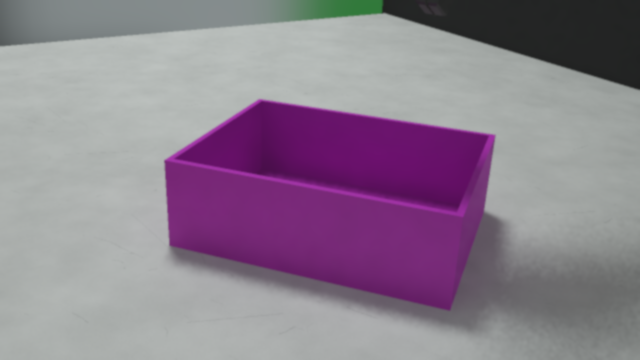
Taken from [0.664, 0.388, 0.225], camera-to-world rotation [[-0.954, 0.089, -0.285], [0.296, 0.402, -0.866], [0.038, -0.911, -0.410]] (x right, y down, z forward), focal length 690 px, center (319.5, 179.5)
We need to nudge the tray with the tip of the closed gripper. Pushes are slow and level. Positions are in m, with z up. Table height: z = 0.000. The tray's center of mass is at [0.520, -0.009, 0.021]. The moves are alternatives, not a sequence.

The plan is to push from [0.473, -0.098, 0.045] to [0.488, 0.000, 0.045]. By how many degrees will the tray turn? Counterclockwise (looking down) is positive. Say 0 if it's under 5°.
-26

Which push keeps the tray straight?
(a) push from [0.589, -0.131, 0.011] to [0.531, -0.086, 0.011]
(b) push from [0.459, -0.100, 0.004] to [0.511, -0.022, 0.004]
(b)

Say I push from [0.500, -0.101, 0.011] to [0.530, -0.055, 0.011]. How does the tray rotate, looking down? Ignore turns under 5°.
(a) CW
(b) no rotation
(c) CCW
c

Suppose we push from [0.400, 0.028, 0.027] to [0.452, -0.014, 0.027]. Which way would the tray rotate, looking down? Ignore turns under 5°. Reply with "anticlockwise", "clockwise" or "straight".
anticlockwise

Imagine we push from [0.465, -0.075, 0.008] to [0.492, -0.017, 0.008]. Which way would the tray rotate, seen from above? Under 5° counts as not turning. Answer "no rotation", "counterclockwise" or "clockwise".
clockwise

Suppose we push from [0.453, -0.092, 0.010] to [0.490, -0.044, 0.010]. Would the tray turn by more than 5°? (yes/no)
no

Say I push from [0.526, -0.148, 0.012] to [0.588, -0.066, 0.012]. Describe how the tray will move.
It slides, and turns counterclockwise by about 25° (seen from above).

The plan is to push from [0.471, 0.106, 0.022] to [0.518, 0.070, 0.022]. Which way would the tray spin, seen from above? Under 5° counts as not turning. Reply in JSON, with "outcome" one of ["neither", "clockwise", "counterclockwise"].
{"outcome": "clockwise"}

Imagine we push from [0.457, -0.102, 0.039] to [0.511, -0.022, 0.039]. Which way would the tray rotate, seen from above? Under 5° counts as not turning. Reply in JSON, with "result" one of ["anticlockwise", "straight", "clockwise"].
{"result": "straight"}
